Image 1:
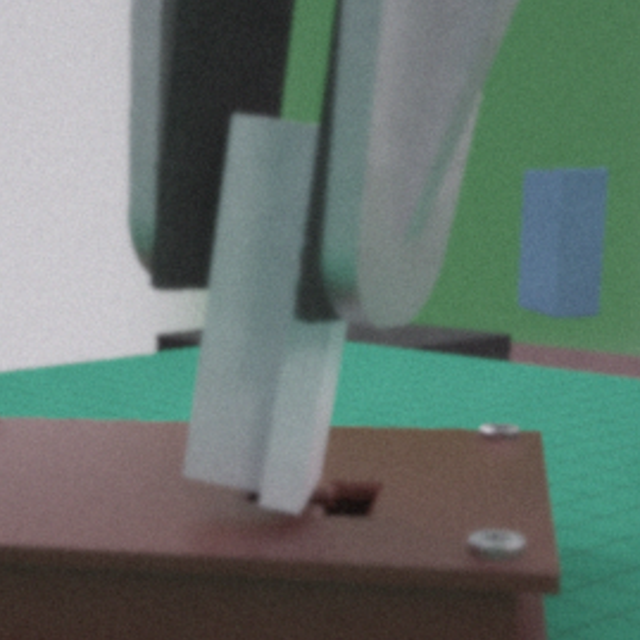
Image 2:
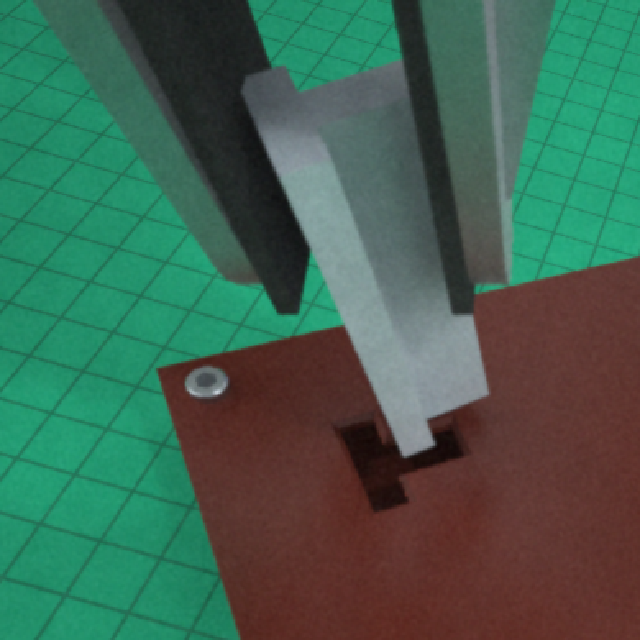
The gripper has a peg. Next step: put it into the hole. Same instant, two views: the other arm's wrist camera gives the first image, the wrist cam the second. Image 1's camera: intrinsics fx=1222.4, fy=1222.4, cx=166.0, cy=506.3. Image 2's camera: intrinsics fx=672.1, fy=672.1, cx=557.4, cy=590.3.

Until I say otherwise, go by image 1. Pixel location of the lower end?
(248, 482)
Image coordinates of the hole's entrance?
(307, 496)
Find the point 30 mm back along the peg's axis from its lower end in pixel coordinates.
(293, 199)
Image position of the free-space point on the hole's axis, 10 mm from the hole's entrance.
(307, 407)
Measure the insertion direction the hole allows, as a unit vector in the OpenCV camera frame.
[0.03, 0.97, 0.26]
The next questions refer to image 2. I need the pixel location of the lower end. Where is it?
(434, 399)
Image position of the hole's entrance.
(407, 450)
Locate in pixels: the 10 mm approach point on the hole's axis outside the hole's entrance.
(401, 399)
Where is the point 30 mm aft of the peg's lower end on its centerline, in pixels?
(364, 184)
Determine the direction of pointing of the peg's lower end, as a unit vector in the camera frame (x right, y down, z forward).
[0.04, 0.39, 0.92]
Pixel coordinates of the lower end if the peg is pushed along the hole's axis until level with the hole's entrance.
(435, 412)
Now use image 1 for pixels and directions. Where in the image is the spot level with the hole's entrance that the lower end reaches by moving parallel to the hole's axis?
(248, 505)
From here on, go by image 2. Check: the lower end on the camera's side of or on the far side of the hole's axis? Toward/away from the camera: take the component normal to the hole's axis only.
far side
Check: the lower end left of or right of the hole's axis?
right
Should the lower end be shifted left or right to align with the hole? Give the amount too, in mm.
left, 4.1 mm
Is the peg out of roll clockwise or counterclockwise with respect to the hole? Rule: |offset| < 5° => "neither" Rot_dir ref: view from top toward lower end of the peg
neither
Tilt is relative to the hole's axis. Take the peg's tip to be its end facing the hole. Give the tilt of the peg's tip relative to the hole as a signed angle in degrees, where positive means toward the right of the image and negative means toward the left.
+10°
